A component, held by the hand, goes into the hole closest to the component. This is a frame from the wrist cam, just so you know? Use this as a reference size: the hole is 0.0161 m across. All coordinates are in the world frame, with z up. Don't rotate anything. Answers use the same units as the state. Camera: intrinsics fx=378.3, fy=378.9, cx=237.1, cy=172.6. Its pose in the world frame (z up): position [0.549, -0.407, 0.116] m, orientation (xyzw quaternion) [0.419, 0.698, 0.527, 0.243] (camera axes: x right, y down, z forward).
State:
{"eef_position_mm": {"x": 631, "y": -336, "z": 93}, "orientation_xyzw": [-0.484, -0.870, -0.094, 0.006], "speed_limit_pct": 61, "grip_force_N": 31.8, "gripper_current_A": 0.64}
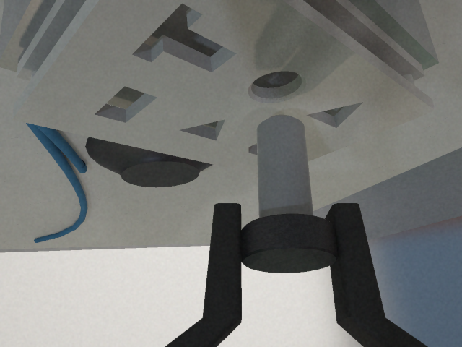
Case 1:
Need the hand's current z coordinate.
93 mm
